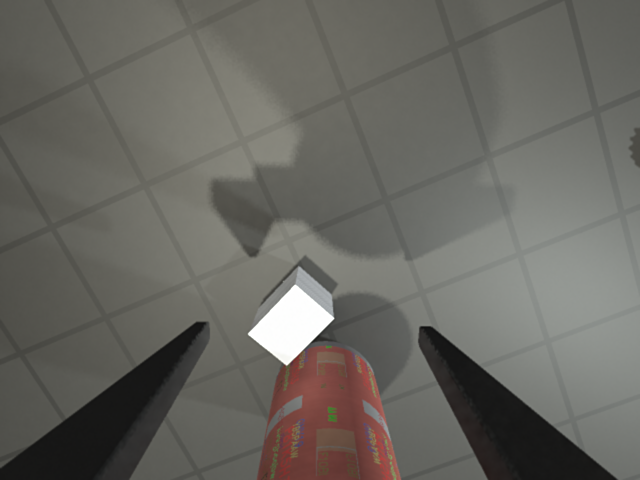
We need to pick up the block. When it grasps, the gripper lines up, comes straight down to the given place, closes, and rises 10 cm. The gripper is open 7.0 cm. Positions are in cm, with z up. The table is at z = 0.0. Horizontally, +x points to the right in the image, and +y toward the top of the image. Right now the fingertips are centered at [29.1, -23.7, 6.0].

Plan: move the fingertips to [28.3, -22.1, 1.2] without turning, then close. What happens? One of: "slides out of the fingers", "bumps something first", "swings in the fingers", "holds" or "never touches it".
never touches it

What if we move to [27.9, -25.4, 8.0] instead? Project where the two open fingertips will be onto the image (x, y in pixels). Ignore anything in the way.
[155, 415] and [394, 419]

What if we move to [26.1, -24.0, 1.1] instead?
[177, 288] and [327, 292]

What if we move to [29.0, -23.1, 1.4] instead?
[236, 270] and [391, 274]

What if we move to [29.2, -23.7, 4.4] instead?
[225, 310] and [410, 314]

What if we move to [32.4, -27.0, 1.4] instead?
[312, 350] and [459, 353]

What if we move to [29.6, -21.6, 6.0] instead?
[222, 270] and [439, 275]
